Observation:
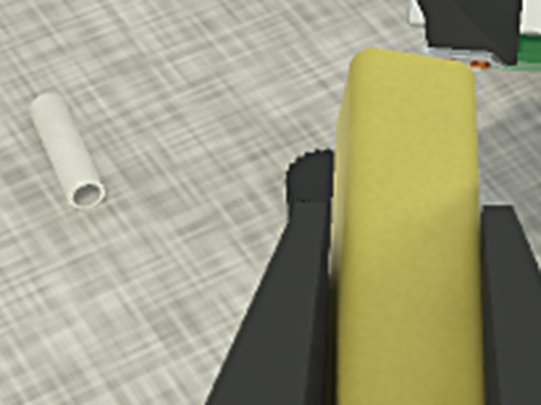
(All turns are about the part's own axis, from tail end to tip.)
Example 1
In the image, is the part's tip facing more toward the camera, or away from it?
away
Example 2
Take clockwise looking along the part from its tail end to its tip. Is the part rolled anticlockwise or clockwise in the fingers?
clockwise
